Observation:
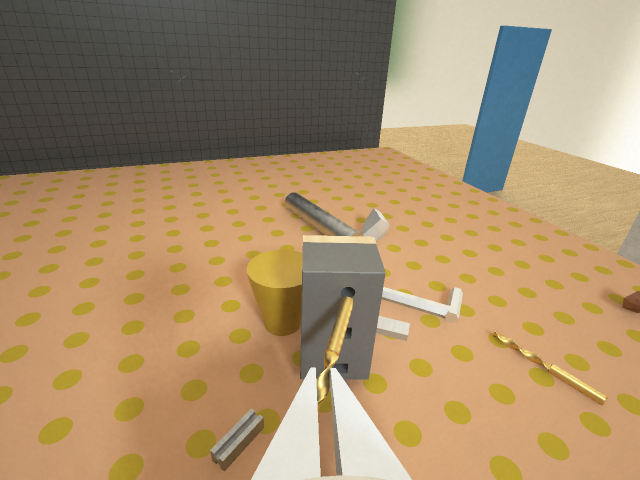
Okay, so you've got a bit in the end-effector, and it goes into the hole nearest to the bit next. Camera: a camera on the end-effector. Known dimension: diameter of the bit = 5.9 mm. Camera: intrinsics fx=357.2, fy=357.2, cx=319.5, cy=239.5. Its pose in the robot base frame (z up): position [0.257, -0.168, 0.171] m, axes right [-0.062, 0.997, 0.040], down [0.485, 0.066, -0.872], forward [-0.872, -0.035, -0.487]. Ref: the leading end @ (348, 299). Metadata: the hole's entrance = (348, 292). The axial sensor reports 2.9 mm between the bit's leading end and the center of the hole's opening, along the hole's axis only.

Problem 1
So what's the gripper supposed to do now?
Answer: Swing the bit's tail end 20° right and 11° toward the camera, pivoting on its leading end. Shift the bit 1.9 mm toward the camera. Then push it straight in.
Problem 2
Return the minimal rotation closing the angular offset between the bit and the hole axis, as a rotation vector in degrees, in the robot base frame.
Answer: [1, -14, 18]
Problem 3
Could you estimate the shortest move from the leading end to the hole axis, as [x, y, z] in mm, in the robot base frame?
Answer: [0.0, -0.1, 1.9]
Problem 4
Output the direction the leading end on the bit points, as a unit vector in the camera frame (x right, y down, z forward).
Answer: [0.29, -0.66, 0.70]
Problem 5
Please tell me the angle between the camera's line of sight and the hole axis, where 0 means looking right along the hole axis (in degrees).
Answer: 38
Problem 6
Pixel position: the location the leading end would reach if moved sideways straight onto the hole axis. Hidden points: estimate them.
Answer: (348, 296)
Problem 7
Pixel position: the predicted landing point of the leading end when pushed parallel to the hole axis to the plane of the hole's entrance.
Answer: (347, 295)
